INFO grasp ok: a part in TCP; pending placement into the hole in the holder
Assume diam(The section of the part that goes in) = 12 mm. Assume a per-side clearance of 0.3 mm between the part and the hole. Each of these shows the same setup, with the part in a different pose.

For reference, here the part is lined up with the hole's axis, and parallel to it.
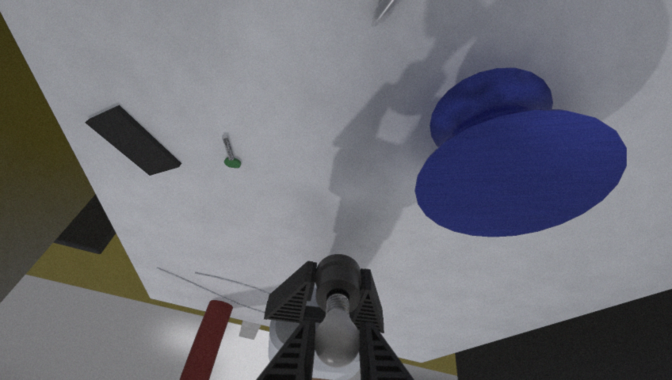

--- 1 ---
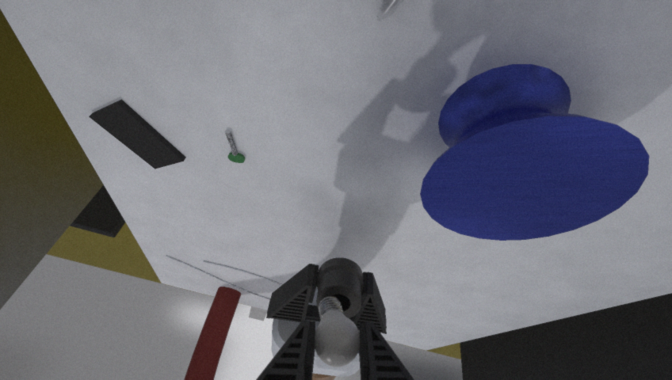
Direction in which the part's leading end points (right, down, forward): [-0.16, -0.25, 0.95]
